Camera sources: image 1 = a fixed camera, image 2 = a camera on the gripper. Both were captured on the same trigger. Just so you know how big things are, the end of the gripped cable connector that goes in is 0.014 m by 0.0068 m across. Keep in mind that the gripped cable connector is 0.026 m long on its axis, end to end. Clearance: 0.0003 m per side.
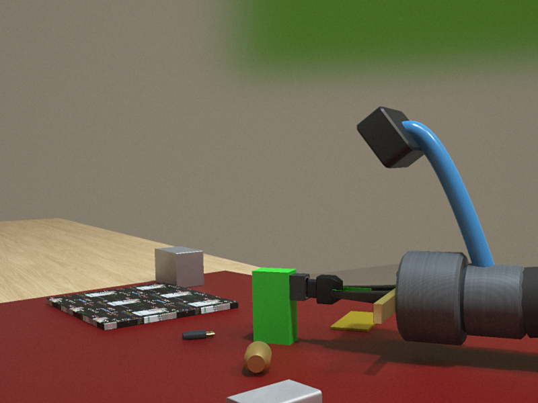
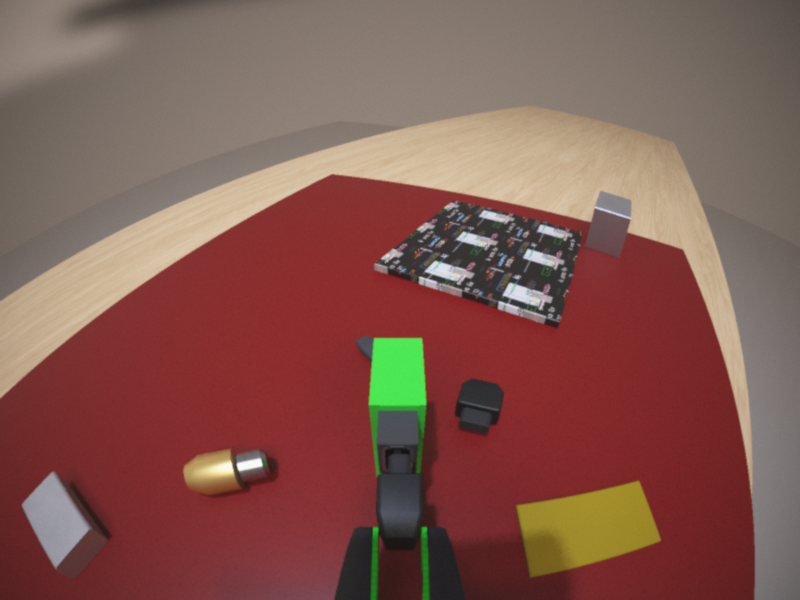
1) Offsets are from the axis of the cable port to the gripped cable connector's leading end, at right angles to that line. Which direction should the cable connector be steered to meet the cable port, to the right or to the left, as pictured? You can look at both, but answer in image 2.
It should be steered to the left.
